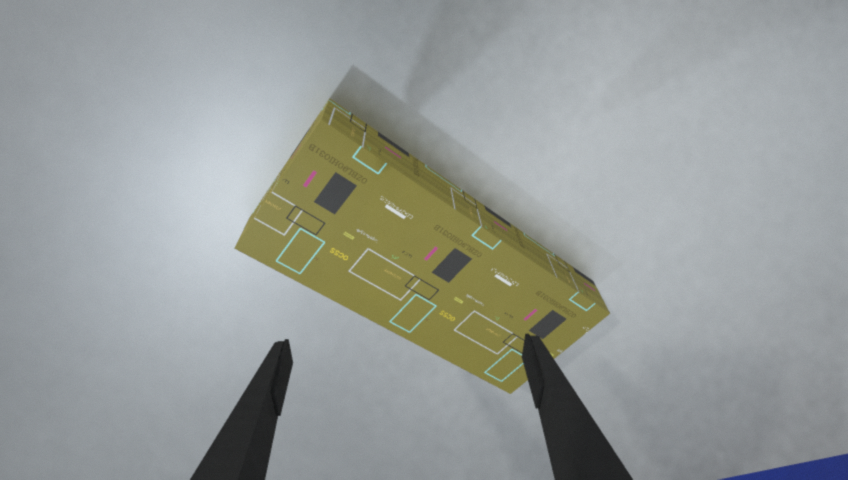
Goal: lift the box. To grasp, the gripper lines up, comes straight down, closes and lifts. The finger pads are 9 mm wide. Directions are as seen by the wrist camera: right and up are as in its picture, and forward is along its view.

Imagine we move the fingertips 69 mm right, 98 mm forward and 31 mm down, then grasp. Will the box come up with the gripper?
No.

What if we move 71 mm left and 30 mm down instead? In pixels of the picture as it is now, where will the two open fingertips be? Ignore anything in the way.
(17, 464) and (254, 457)

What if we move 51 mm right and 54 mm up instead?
(486, 142) and (715, 140)

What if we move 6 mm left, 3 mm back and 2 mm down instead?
(265, 361) and (502, 355)

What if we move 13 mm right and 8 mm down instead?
(341, 383) and (572, 377)

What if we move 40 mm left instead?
(138, 350) and (372, 345)

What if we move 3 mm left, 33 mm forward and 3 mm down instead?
(309, 337) and (495, 333)

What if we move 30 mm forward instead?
(315, 330) and (505, 326)

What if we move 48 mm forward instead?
(326, 321) and (497, 317)
